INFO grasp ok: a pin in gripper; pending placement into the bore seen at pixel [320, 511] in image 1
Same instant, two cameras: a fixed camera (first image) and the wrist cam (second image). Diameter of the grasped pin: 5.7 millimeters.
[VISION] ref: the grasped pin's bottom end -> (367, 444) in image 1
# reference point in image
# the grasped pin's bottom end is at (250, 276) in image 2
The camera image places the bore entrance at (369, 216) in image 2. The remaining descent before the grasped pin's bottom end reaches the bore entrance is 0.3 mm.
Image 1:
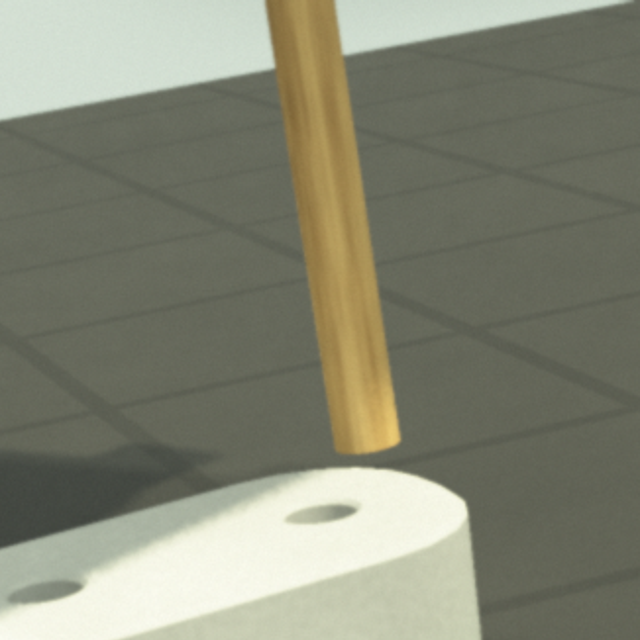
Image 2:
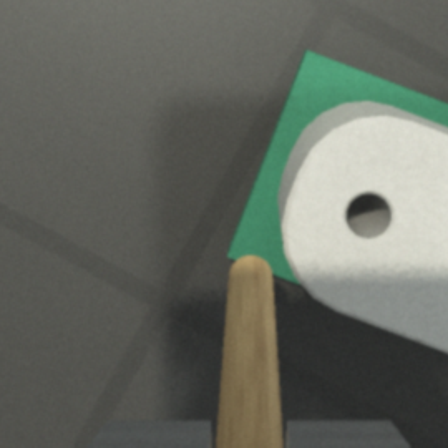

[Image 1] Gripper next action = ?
Shift the pin 0.0046 m to the left and 0.0167 m toward the viewer. Then guide it straight in.
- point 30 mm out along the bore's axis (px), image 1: (271, 136)
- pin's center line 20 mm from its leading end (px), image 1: (332, 215)
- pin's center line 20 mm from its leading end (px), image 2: (250, 339)
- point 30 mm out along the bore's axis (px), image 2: (408, 287)
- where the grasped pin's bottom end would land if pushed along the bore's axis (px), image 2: (250, 276)
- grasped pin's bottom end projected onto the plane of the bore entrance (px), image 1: (368, 447)
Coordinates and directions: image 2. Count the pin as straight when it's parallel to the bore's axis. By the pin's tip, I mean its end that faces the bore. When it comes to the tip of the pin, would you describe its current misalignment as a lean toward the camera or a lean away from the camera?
Toward
